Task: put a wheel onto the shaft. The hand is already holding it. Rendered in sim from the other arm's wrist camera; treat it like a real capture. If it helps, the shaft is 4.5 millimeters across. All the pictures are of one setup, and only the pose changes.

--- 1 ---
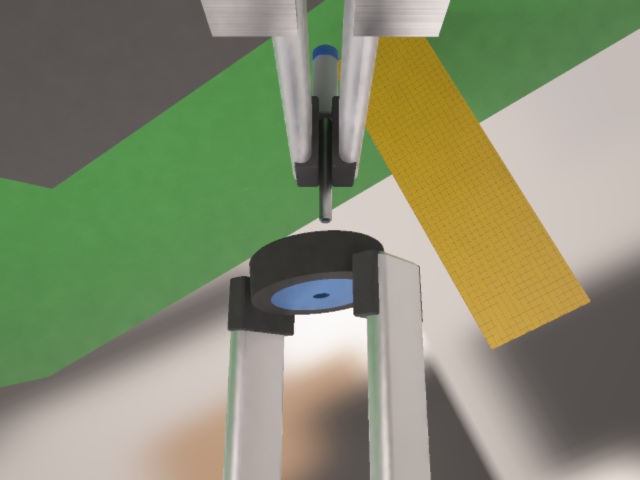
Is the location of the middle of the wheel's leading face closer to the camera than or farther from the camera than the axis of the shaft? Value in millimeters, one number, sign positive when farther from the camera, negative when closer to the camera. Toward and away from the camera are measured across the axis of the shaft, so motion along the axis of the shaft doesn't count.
0.6
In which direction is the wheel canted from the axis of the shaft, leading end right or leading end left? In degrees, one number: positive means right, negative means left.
-7
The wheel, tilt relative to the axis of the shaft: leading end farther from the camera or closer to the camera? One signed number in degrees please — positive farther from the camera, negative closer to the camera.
6
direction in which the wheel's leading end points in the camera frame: [-0.12, -0.91, 0.40]
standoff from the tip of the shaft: 12.3 mm

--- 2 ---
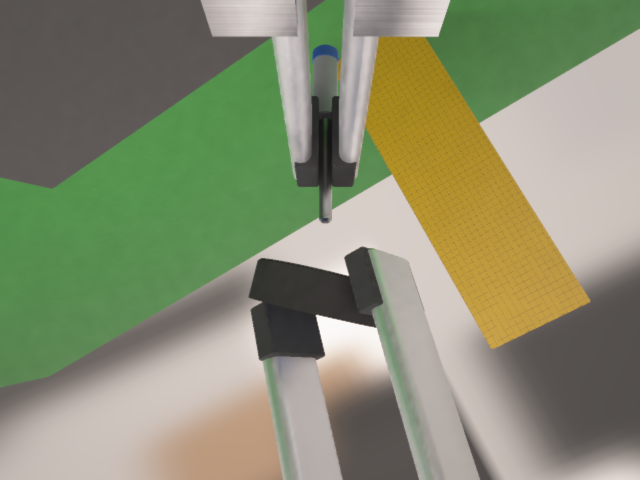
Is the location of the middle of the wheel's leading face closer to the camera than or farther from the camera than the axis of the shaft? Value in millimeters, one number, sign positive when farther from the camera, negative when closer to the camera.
3.6
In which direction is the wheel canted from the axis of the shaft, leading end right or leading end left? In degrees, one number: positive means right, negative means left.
13
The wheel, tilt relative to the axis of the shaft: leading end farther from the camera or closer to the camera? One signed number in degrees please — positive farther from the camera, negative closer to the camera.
-10
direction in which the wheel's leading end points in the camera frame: [0.23, -0.97, 0.13]
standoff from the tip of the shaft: 17.2 mm

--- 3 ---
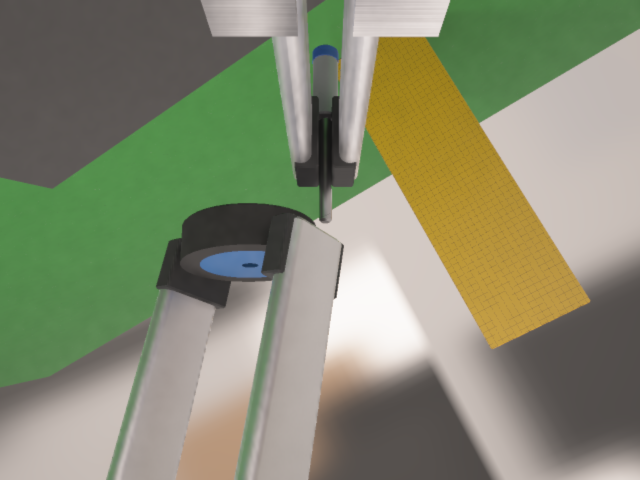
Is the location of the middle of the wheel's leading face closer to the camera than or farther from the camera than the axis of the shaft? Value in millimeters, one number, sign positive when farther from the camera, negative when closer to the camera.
2.9
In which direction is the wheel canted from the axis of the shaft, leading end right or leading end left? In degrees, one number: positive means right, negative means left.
-2
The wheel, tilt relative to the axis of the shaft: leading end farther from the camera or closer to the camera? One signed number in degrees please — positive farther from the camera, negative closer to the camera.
2
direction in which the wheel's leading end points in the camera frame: [-0.04, -0.94, 0.33]
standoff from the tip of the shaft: 1.6 mm

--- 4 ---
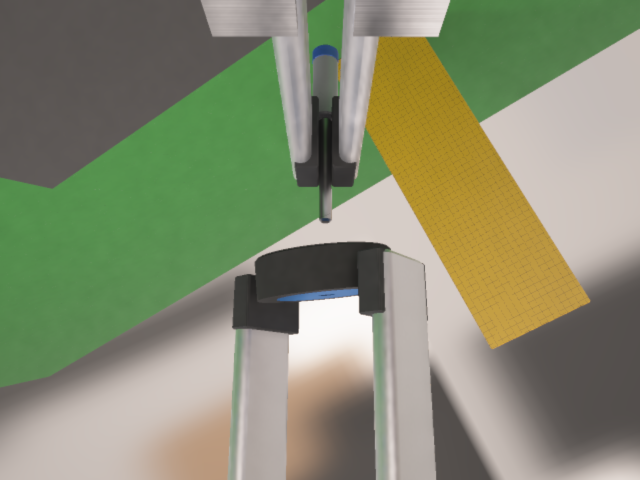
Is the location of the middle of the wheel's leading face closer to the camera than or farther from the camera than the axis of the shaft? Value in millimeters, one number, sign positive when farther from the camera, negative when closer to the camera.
-1.3
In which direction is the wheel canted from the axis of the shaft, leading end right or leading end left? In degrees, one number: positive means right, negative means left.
-6
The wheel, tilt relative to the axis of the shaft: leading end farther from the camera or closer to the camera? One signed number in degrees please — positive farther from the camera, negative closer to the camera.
-6
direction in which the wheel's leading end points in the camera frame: [-0.10, -0.98, 0.19]
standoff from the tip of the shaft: 11.9 mm

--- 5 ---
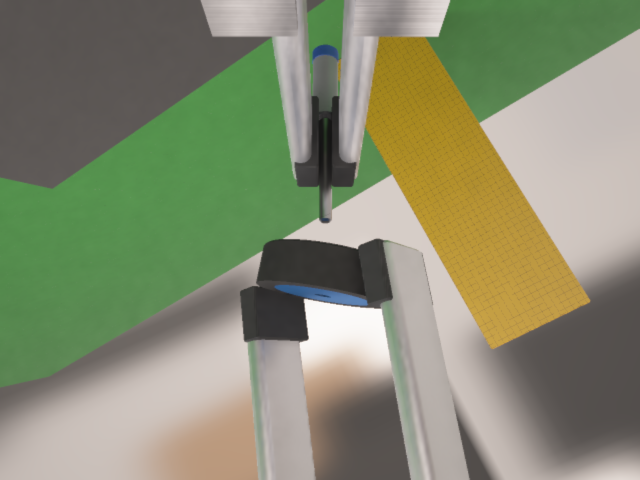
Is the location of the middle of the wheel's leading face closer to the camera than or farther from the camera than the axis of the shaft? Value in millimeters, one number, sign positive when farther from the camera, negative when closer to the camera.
2.7
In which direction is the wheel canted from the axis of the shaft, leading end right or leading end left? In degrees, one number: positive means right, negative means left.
10
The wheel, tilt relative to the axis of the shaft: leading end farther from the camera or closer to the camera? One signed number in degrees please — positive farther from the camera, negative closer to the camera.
-4
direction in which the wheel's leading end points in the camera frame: [0.17, -0.96, 0.23]
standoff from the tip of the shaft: 11.5 mm

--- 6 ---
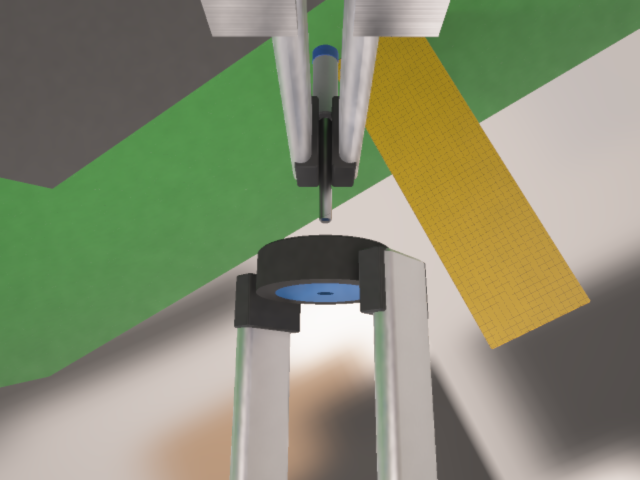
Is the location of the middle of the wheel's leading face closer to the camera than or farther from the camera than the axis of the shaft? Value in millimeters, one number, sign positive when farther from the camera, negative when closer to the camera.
0.0
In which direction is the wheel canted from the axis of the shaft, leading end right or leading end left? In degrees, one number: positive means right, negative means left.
0
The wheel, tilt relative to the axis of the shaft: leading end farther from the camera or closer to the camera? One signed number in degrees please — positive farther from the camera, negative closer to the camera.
0
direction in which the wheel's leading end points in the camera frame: [0.00, -0.96, 0.30]
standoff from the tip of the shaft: 11.2 mm

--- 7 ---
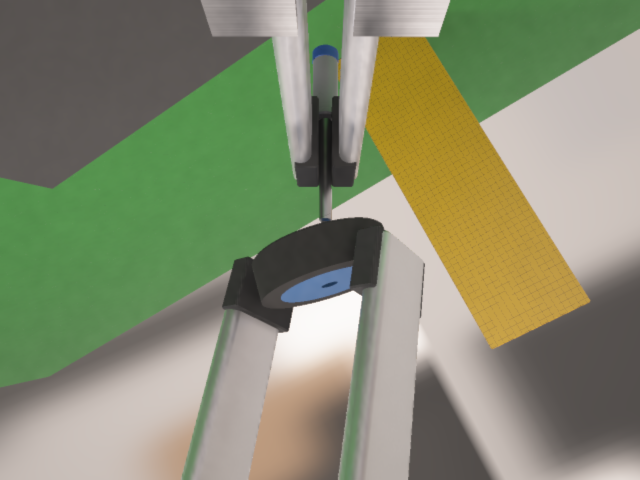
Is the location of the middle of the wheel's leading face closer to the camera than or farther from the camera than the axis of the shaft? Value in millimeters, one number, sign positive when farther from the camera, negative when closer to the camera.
-2.9
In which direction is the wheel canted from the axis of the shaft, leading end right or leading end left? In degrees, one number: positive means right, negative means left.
-17
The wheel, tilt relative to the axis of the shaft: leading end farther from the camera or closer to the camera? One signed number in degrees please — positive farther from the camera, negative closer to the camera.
2
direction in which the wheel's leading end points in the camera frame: [-0.29, -0.90, 0.31]
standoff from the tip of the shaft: 9.5 mm

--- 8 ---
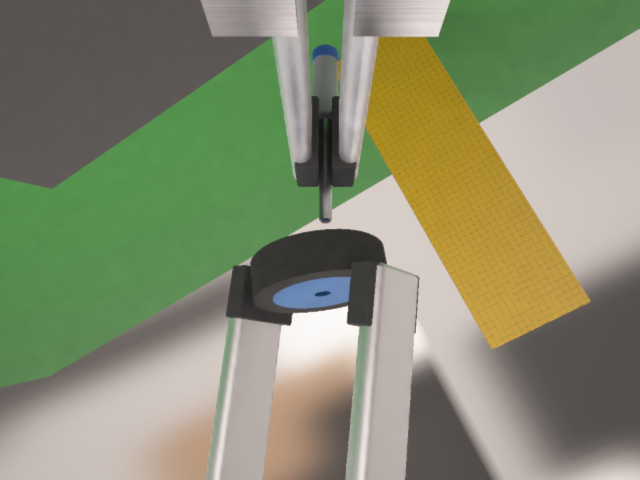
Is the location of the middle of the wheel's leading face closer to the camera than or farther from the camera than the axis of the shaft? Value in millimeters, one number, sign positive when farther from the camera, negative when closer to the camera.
1.6
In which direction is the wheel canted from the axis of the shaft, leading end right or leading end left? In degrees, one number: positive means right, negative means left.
-8
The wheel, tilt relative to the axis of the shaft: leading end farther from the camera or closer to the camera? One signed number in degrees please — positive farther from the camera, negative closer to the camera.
6
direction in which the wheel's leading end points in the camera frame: [-0.14, -0.91, 0.39]
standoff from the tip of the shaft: 11.5 mm
